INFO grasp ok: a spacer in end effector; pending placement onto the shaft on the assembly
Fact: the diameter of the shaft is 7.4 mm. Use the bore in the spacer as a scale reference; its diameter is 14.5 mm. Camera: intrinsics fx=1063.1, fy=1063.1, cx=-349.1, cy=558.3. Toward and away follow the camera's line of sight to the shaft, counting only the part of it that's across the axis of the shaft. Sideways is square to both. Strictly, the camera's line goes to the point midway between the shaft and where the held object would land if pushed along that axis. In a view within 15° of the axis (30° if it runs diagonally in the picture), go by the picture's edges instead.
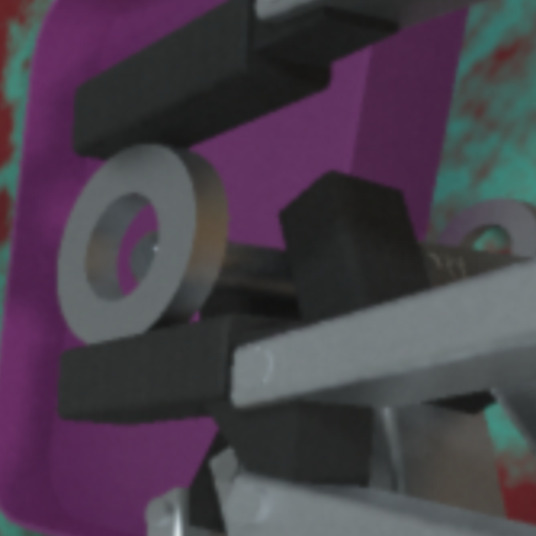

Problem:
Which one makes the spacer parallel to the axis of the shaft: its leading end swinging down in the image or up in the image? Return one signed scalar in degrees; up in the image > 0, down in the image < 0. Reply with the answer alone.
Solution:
0.1

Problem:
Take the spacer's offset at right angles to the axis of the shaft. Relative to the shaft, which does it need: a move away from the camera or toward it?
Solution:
away

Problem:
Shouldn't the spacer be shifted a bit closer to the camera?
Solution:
No

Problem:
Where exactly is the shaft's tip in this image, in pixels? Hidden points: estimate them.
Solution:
(142, 256)

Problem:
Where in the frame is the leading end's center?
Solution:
(152, 252)

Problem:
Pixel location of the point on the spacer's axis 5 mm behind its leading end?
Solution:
(122, 248)

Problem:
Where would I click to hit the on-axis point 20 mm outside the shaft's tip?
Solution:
(21, 240)

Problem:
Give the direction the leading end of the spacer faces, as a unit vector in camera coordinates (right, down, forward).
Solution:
[0.96, 0.03, 0.28]

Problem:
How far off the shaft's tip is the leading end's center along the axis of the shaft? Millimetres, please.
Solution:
1.5 mm

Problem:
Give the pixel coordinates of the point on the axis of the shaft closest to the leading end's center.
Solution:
(133, 255)

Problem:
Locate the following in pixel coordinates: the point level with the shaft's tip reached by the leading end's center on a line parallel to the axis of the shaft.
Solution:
(162, 253)
